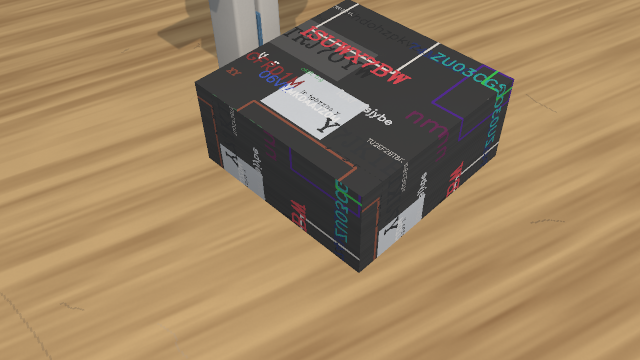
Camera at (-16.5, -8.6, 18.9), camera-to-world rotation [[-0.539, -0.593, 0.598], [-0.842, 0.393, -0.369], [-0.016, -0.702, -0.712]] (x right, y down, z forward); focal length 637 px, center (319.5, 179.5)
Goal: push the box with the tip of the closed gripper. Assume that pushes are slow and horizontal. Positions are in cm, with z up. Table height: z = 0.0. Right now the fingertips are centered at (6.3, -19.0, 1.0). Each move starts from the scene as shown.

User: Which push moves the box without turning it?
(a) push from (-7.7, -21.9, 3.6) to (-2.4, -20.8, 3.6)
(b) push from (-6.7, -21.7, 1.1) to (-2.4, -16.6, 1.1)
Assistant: (a)

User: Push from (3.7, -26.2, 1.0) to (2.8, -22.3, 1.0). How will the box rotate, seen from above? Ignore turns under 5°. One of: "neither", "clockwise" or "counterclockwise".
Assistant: counterclockwise
